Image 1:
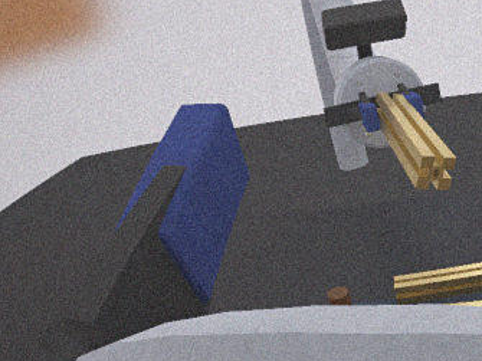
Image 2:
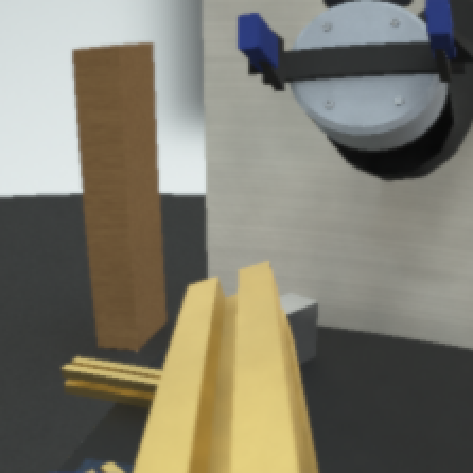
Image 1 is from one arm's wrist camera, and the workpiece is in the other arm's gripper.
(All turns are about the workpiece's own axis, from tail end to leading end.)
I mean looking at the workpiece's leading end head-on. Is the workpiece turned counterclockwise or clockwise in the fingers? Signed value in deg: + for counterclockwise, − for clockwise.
-19
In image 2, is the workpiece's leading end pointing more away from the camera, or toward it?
Away
